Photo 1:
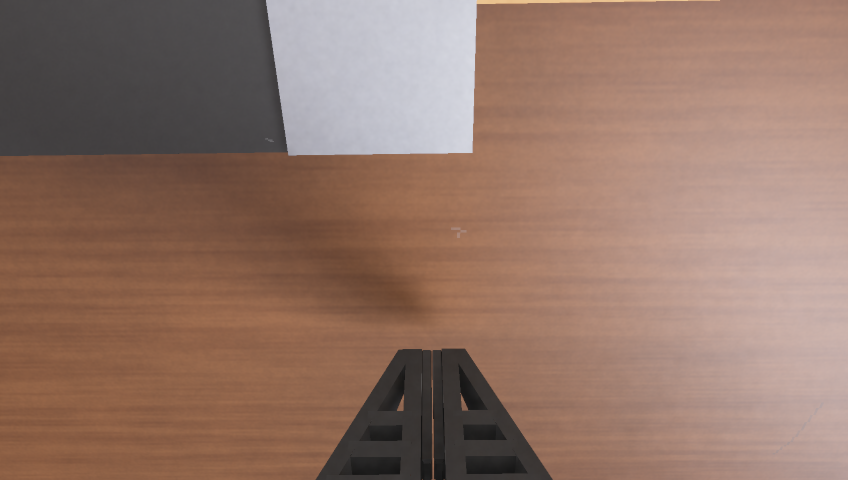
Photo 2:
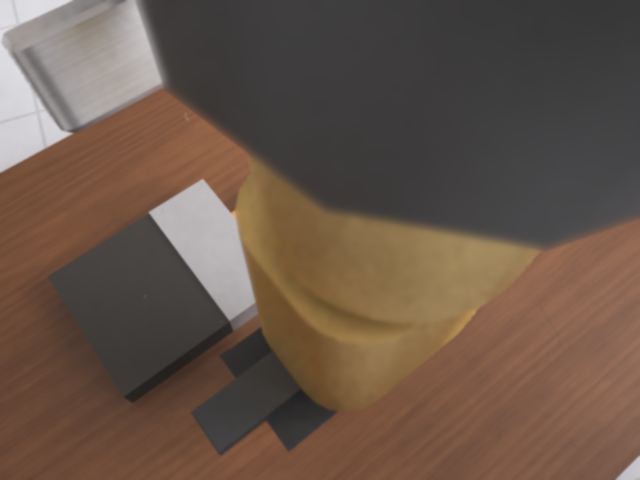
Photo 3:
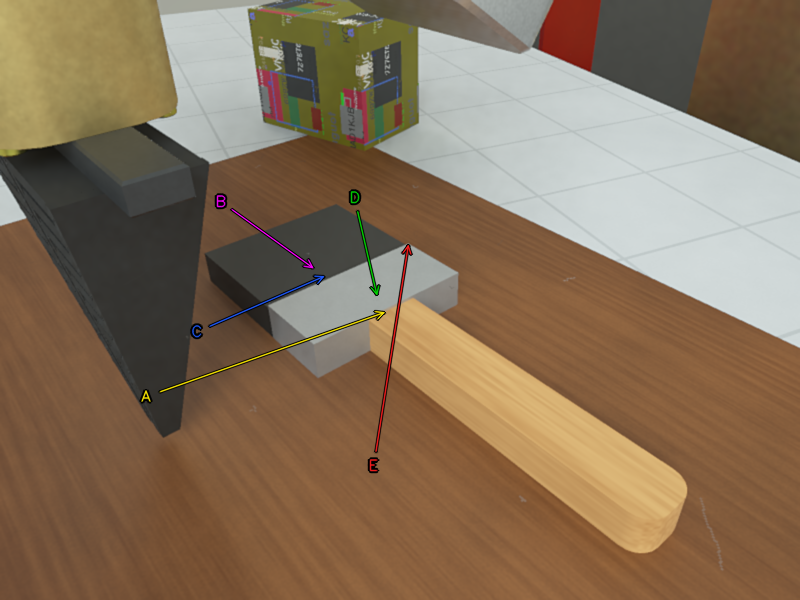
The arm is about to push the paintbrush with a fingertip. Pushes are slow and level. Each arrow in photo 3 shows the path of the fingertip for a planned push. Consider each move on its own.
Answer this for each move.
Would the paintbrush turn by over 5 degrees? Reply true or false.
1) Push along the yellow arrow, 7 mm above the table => false
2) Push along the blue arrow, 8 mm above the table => true
